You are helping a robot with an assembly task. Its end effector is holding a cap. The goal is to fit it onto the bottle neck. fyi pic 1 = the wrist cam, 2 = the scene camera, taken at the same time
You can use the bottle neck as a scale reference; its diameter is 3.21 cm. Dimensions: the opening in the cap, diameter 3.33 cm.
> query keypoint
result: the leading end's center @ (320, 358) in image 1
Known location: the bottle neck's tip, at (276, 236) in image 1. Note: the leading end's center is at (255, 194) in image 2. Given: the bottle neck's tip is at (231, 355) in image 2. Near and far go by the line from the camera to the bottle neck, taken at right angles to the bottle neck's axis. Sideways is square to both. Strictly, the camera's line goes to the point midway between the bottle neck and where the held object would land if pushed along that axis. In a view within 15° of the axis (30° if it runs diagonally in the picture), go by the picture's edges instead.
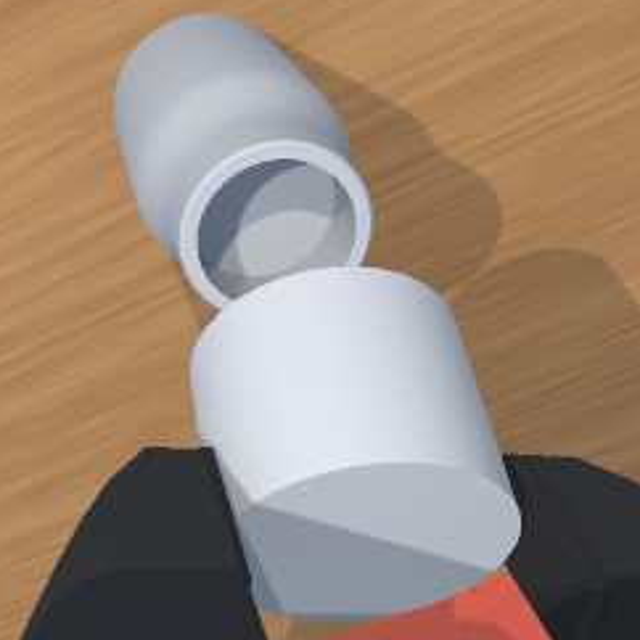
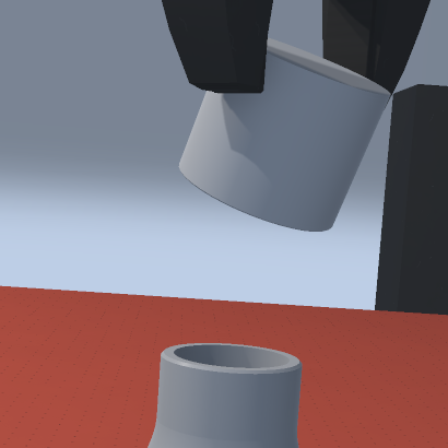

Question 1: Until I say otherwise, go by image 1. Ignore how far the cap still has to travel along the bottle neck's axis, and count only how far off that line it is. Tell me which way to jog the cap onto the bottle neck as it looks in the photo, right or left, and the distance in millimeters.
Right, 3 millimeters
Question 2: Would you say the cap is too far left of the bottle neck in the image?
Yes
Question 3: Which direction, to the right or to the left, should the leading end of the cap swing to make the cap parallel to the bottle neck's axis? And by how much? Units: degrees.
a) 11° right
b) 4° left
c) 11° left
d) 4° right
c
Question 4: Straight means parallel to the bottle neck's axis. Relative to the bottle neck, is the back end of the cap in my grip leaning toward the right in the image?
No
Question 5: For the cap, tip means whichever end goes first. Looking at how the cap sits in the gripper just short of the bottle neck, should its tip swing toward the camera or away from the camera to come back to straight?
Its tip should swing 19° away from the camera.
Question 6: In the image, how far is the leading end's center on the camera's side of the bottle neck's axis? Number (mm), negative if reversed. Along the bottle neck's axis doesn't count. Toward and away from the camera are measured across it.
-3
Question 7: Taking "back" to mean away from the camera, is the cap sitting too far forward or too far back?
too far back
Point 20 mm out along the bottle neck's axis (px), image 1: (303, 283)
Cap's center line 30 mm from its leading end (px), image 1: (362, 543)
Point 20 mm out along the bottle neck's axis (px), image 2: (237, 268)
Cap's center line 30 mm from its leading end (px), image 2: (308, 65)
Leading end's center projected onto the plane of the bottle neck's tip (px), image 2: (243, 359)
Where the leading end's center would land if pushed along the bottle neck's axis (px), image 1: (268, 259)
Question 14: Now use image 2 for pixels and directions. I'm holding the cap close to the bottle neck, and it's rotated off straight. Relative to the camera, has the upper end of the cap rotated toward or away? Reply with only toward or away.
toward
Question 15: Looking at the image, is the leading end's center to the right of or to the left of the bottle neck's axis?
Right
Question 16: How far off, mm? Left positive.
-3 mm
